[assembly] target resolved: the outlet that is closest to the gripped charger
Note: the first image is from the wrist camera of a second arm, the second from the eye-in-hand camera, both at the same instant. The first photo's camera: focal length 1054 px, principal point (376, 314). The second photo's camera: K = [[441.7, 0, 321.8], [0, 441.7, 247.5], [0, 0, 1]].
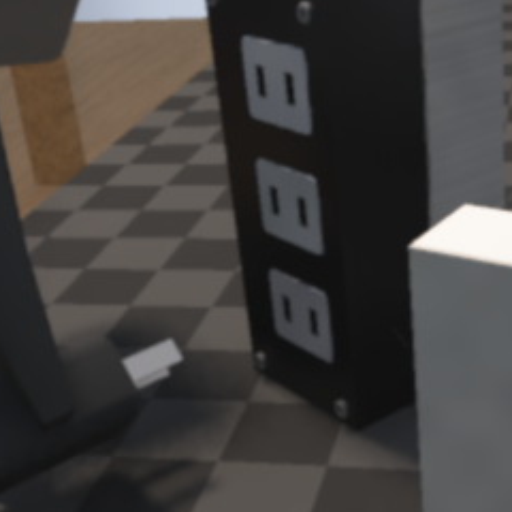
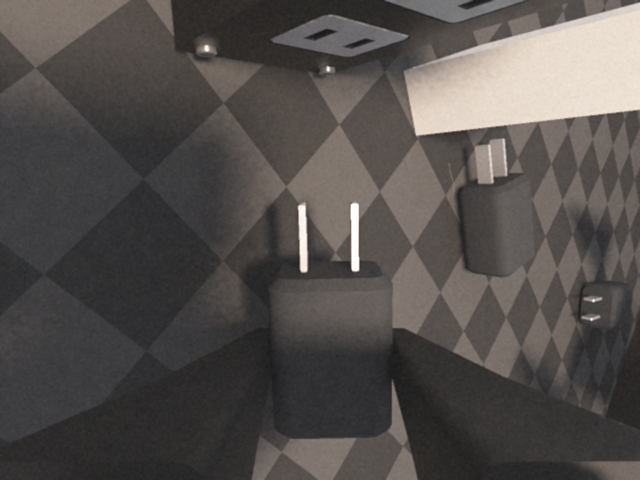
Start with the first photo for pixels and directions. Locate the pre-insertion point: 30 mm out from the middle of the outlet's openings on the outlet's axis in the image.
(211, 353)

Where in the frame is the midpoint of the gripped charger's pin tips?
(170, 356)

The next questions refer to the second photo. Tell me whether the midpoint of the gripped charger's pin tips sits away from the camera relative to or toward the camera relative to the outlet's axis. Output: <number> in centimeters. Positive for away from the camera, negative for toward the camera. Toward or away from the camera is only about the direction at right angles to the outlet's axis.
-0.4

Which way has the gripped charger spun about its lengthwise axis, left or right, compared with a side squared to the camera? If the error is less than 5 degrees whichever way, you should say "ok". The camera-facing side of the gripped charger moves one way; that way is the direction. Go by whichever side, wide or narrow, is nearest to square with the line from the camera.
ok

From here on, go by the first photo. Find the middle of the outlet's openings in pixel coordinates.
(300, 315)

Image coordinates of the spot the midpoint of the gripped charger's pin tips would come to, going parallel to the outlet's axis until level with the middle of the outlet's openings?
(287, 308)

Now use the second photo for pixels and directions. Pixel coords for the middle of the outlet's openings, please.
(340, 39)

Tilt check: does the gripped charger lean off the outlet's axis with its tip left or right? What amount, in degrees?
right, 1.0 degrees

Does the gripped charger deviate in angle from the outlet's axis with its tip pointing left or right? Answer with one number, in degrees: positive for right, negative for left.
1.0

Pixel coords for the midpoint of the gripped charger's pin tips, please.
(328, 202)

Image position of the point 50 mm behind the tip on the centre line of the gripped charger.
(331, 389)

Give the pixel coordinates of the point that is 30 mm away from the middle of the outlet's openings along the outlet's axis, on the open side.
(344, 165)

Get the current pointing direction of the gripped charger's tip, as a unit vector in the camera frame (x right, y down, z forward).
[-0.02, -0.98, -0.19]

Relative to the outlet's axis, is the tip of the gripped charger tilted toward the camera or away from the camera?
toward

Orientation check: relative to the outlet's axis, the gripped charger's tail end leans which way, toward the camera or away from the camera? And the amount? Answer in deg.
away, 1.6 degrees

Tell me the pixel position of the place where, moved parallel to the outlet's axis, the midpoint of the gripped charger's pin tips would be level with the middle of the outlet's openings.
(321, 34)

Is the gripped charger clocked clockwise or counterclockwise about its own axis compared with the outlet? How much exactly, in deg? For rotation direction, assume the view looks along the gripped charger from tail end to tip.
counterclockwise, 41.3 degrees

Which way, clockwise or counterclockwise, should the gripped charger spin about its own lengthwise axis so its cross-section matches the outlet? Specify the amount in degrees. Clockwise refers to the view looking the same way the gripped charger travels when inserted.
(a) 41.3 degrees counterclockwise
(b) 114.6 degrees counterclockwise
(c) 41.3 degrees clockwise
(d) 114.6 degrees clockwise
c
